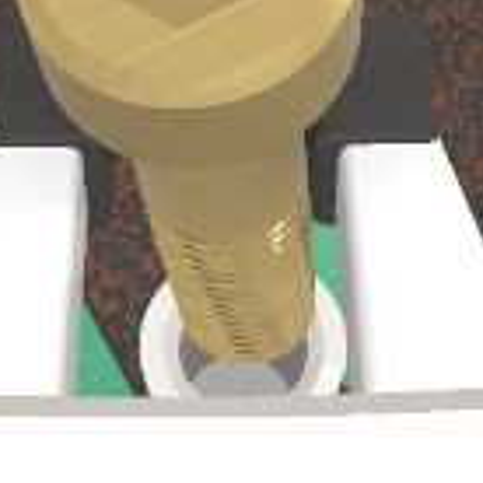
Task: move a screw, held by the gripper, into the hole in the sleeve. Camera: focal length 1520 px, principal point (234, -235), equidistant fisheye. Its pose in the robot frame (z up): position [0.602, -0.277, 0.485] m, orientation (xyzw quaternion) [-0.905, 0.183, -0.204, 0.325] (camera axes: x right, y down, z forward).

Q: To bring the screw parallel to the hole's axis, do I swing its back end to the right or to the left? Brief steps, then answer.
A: Tip at (247, 302)
50 mm back along its center line: (214, 114)
If it were straight, that would be at (258, 161)
The difference has a component of 44.4 px to the left
At about 11.85 px/mm, that's 44.4 / 11.85 = 3.7 mm
Its back end leans asin(3.7 / 50) = 4° that way, so its tip points to the right
Answer: right

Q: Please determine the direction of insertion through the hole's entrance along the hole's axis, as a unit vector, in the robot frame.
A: [0.28, 0.03, -0.96]

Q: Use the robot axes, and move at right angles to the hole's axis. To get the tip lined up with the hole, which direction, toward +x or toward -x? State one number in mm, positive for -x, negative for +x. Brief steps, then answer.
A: Move to the right ≈ 0.0 mm, along [0.85, -0.46, 0.24]
Move toward the bottom of the picture ≈ 0.1 mm, along [-0.44, -0.89, -0.15]
x: 0.0 × 0.85 + 0.1 × -0.44 = 0.0 mm
Answer: 0.0

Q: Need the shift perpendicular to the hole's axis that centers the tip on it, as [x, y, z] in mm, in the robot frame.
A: [-0.1, 0.0, 0.0]

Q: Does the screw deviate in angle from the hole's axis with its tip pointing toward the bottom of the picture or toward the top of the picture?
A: down

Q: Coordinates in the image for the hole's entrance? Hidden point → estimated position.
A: (243, 346)

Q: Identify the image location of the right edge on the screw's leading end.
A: (310, 300)

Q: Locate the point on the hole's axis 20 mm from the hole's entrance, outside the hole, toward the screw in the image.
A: (246, 310)

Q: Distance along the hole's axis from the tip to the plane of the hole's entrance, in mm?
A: Hard to tell when looking along the axis: about 15 to 36 mm. A side view would settle it.

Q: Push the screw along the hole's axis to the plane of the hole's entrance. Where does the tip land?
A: (243, 345)

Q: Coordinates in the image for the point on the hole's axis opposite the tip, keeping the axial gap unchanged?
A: (246, 302)
